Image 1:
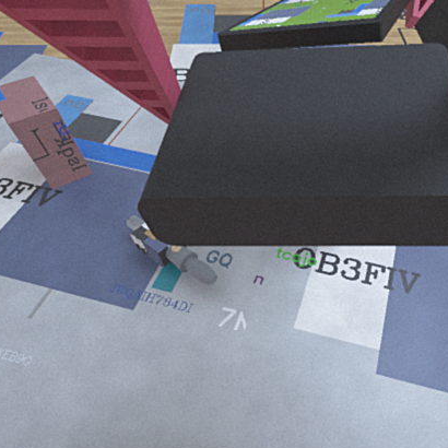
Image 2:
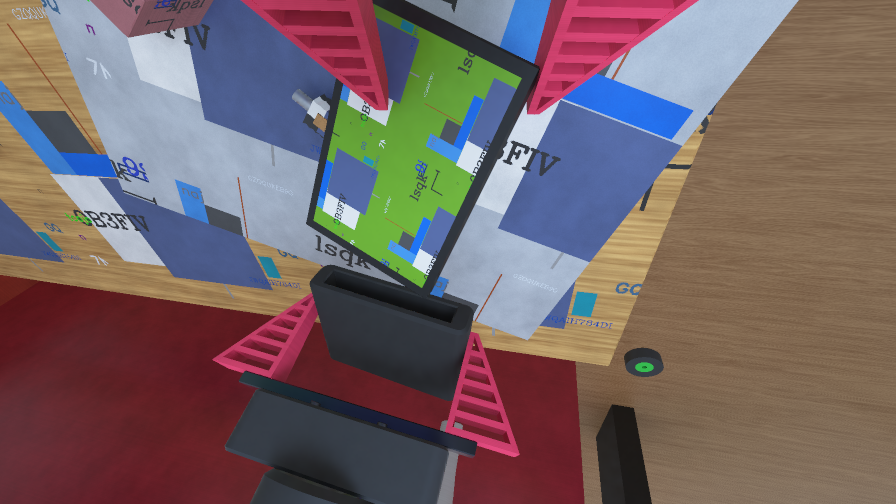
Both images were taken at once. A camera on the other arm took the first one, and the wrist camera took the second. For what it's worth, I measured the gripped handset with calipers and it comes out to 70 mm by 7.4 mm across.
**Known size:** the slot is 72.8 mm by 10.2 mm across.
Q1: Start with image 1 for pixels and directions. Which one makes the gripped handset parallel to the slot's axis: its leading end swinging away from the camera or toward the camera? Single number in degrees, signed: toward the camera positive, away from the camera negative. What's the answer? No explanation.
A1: -11

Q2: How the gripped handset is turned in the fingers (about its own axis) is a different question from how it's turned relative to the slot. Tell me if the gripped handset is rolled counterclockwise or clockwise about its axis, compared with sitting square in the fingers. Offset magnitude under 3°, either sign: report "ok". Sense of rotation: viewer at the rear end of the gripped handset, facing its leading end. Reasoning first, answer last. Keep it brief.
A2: Across its leading end, its midline runs from x=293, y=29 to x=295, y=46
Square in the fingers, that would run from x=295, y=29 to x=292, y=46
So it's rolled about 22° clockwise
Final answer: clockwise

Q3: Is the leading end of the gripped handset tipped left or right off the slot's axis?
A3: left

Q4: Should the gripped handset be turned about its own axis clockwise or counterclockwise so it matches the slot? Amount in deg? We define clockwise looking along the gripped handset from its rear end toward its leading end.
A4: counterclockwise, 7°
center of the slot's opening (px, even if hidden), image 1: x=315, y=74
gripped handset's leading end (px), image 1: x=294, y=38
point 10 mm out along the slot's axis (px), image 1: x=316, y=59
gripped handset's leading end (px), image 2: x=367, y=258
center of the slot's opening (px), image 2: x=388, y=294
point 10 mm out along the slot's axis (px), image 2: x=388, y=281
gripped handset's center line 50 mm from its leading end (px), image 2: x=399, y=166
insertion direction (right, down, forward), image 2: [-0.07, 0.75, 0.66]
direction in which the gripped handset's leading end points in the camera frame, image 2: [-0.38, 0.77, 0.52]
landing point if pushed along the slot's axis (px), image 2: x=371, y=291
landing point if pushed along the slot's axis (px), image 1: x=290, y=71

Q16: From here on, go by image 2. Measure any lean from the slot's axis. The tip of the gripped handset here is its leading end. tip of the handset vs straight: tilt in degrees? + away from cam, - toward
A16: -3°

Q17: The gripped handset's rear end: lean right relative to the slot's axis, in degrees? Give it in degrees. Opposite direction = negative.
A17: +20

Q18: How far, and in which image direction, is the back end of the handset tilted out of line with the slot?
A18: 20° to the right
